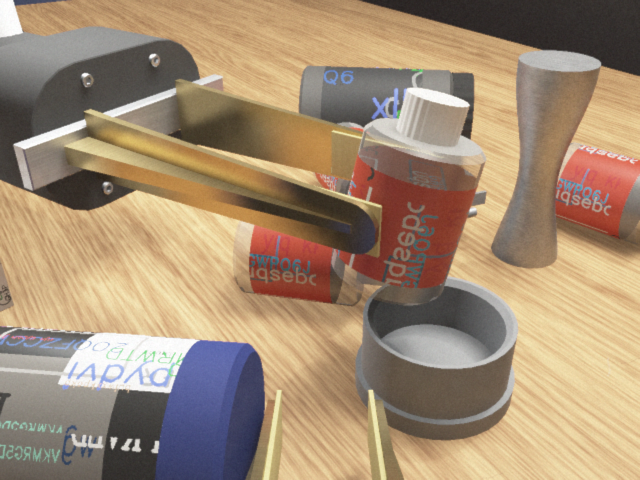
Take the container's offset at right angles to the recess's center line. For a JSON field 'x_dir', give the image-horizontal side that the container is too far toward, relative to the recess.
left
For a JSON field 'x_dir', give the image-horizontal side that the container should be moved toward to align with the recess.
right
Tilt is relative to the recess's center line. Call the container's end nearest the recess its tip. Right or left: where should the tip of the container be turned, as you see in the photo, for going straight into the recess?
right
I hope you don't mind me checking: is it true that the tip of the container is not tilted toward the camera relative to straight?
No
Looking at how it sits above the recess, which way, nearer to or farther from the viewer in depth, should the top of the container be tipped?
Toward the viewer
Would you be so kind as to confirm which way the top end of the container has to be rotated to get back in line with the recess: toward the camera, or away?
Toward
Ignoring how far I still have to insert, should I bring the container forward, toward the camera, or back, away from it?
I should bring it forward.
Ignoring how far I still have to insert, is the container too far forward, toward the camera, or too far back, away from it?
It's too far back.
